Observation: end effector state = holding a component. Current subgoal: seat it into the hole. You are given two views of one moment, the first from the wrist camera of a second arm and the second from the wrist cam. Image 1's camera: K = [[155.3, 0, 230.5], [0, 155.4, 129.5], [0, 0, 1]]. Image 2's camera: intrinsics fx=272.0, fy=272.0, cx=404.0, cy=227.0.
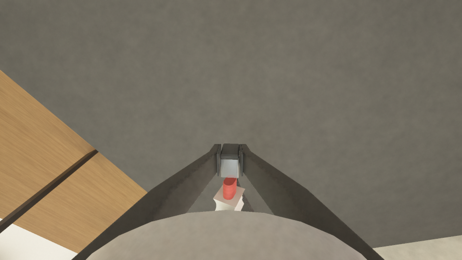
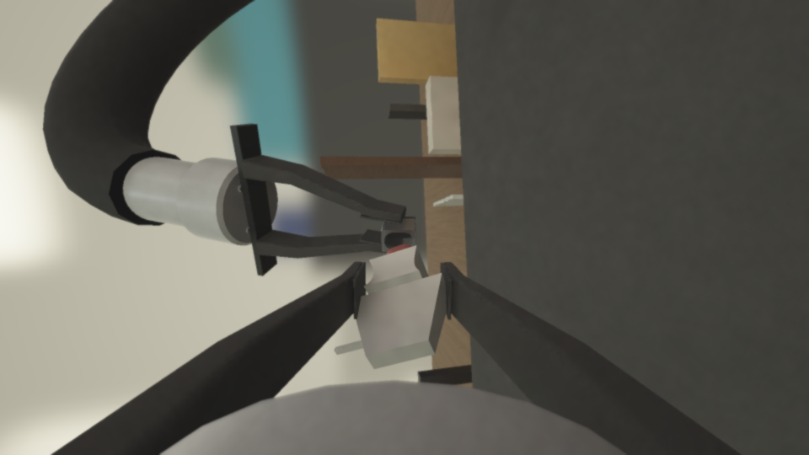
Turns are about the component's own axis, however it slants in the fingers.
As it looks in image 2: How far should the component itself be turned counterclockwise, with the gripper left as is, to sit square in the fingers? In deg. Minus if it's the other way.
-20.1
